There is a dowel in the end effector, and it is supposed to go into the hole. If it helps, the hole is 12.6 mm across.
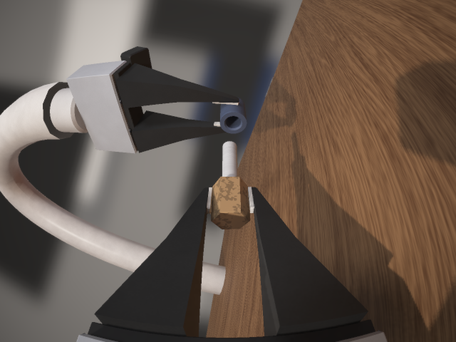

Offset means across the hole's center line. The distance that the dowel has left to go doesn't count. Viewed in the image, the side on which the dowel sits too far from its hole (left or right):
Left
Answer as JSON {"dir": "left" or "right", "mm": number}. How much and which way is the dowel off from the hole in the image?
{"dir": "left", "mm": 3.3}
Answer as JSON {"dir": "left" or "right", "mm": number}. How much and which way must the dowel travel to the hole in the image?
{"dir": "right", "mm": 3.3}
